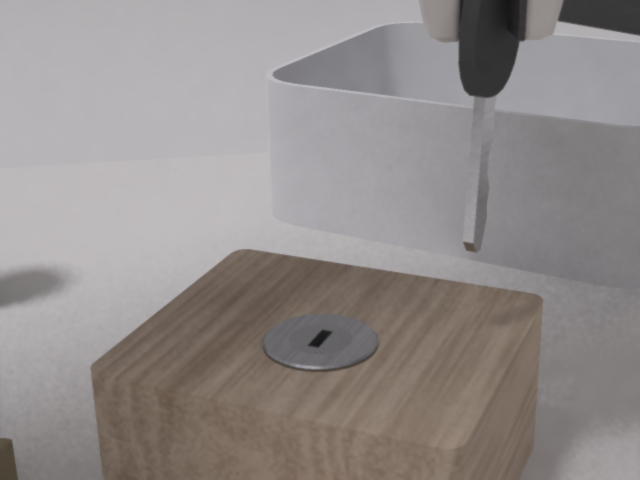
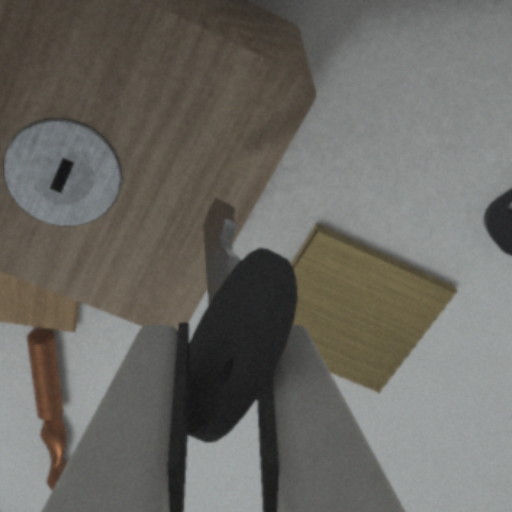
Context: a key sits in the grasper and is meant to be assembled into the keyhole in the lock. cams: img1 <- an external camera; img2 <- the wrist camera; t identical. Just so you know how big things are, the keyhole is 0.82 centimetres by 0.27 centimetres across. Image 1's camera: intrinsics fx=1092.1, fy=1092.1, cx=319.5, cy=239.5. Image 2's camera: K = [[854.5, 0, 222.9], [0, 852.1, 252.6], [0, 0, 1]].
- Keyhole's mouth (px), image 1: (320, 338)
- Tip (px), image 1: (473, 250)
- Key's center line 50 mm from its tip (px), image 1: (493, 16)
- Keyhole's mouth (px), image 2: (62, 175)
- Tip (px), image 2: (218, 205)
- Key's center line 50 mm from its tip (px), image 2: (234, 351)
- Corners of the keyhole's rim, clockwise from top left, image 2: (62, 157), (74, 162), (61, 193), (49, 188)
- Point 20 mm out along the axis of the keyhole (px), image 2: (44, 219)
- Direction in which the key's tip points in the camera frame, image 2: [-0.05, -0.46, 0.88]
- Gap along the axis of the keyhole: 18.7 mm
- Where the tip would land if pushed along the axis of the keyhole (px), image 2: (218, 164)
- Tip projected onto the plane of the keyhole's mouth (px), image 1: (470, 327)
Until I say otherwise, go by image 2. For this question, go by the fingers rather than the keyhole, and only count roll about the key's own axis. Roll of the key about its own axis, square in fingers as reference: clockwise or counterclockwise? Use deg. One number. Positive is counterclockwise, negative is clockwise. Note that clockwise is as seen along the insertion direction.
-30.6
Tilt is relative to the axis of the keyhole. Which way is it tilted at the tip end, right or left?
left
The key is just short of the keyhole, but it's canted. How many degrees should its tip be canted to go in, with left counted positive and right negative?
-2.4°
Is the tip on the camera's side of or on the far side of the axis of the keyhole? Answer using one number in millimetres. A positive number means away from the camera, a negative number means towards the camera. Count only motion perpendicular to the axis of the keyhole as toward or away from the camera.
-10.3
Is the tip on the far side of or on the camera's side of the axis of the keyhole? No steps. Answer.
Camera's side
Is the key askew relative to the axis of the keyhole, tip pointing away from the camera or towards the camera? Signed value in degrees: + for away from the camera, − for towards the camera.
3.5
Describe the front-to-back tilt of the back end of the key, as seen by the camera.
Leaning toward the camera
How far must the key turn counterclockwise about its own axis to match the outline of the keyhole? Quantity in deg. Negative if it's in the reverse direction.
4.8
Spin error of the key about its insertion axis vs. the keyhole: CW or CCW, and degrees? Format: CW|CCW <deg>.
CW 4.8
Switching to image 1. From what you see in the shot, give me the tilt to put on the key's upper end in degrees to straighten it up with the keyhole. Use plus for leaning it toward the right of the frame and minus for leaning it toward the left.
-2.8°
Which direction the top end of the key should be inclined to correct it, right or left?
It should be inclined to the left.
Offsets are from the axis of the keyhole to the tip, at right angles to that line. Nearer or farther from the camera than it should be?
farther
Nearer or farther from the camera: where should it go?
nearer
